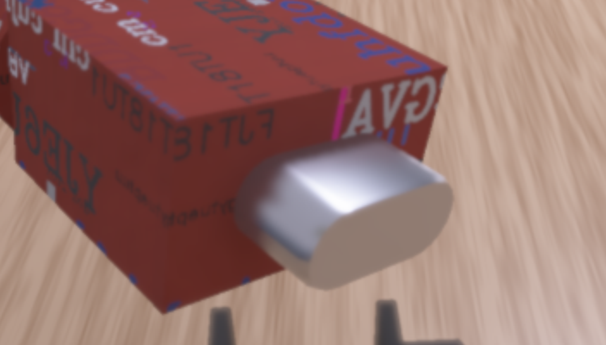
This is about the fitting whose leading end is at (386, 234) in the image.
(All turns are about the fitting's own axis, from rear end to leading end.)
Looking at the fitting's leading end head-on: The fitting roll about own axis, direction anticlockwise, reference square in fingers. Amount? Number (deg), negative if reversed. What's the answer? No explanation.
-16.1
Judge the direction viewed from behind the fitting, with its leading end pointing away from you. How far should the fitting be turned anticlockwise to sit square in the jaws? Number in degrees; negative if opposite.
-16.1
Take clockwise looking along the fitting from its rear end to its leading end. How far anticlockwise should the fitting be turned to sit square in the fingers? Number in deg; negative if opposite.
-16.1
